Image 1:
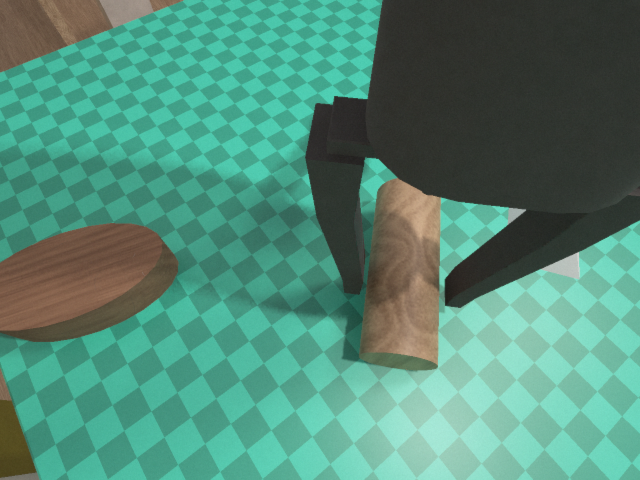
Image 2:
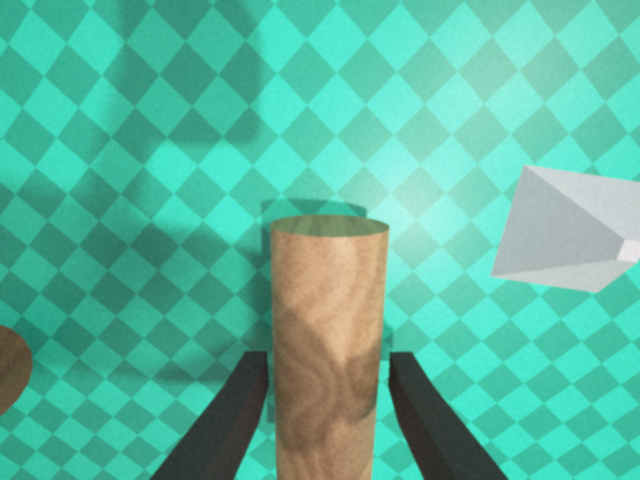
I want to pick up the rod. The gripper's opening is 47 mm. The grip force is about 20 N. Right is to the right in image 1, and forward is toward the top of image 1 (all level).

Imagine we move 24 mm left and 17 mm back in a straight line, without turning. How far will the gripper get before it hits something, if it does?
About 7 mm
